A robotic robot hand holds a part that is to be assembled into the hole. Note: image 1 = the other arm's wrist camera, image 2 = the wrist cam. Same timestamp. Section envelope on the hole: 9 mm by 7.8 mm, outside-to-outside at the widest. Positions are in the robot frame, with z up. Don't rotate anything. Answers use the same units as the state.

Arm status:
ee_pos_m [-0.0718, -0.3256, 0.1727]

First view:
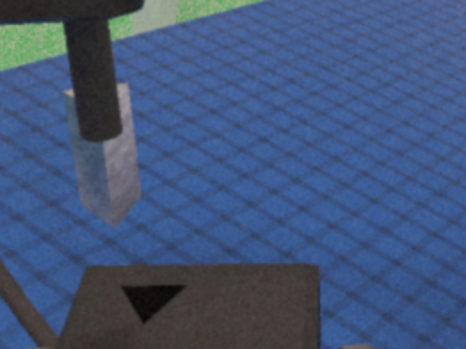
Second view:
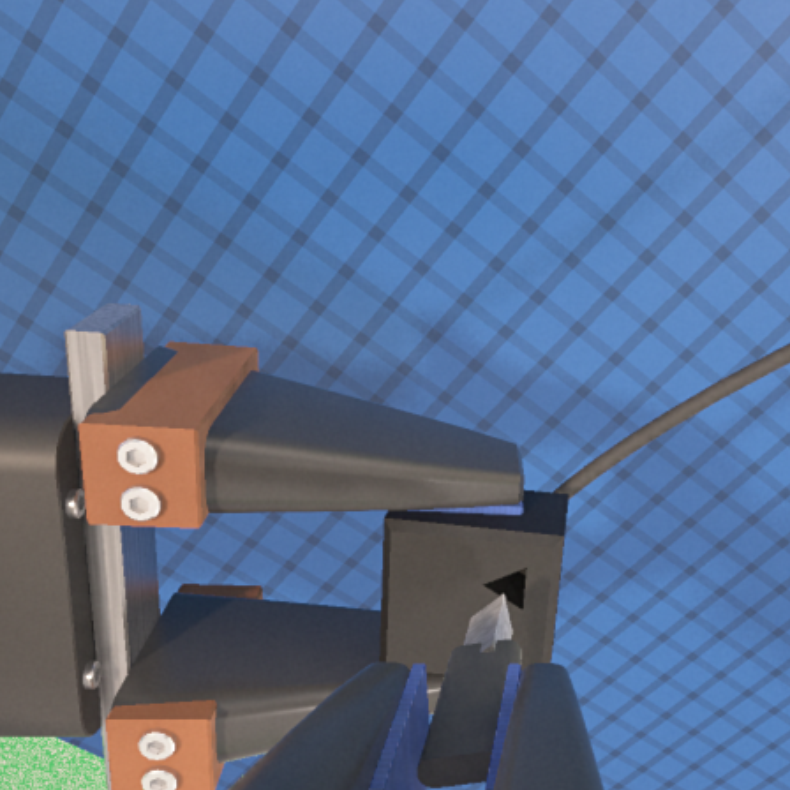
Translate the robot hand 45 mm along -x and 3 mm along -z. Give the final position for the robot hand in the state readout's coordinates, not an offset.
[-0.1168, -0.3256, 0.1697]
